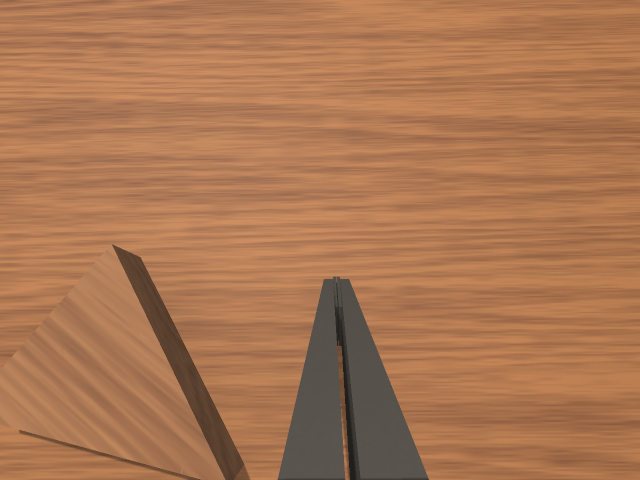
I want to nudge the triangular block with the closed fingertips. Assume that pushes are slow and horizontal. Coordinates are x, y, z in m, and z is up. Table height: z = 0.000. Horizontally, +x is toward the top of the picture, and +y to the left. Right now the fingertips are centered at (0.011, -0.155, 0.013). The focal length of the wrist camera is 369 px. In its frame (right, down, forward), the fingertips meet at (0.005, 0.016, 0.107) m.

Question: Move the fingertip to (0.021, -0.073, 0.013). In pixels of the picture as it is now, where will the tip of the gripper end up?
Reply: (62, 262)

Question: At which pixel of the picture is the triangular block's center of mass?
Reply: (116, 371)

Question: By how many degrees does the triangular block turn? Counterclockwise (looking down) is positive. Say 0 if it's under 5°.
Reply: 37

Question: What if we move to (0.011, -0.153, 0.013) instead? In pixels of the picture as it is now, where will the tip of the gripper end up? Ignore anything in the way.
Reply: (327, 295)
